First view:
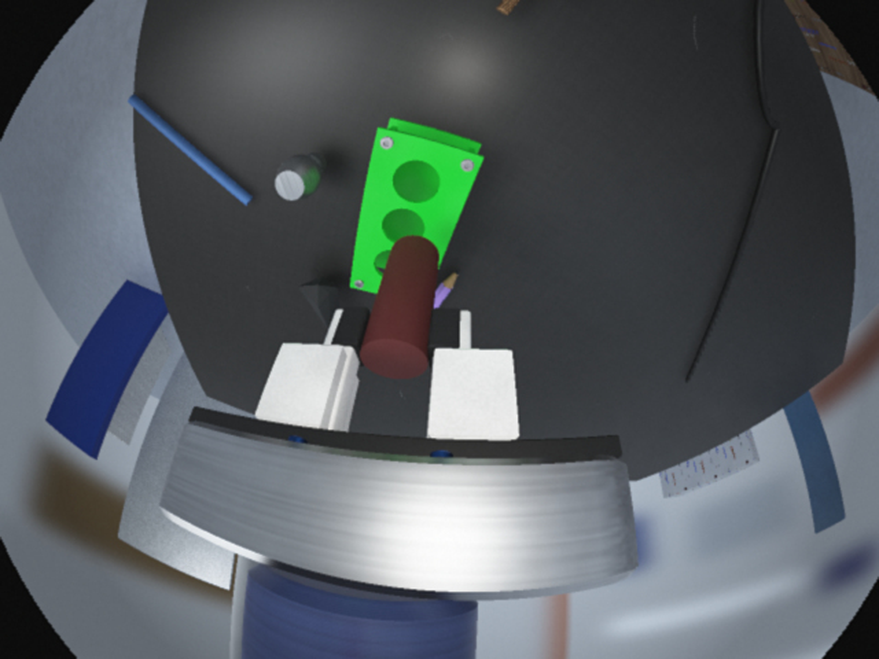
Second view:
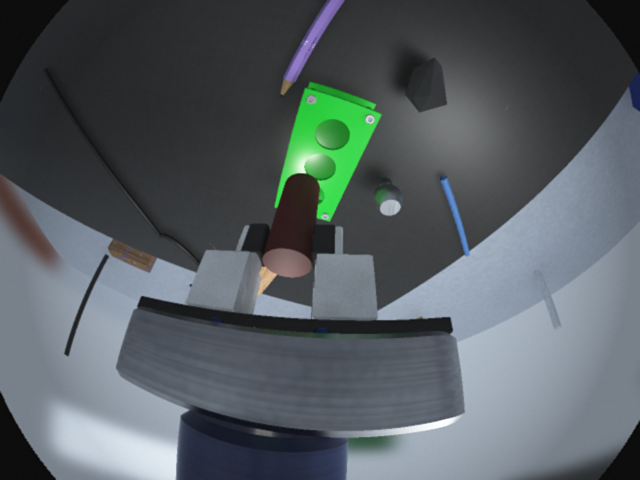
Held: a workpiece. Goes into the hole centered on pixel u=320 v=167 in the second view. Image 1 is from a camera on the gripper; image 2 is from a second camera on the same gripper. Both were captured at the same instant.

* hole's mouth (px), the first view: (403, 227)
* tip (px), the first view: (414, 256)
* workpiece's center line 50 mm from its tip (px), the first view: (395, 349)
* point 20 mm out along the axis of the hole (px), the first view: (395, 249)
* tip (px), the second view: (302, 187)
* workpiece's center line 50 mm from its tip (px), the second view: (288, 255)
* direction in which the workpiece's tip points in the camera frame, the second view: [0.04, -0.77, 0.63]
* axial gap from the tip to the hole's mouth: 24.3 mm
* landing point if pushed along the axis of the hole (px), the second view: (306, 167)
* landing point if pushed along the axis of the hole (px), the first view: (421, 227)
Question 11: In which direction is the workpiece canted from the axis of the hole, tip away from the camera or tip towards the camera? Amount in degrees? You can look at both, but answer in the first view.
0 degrees
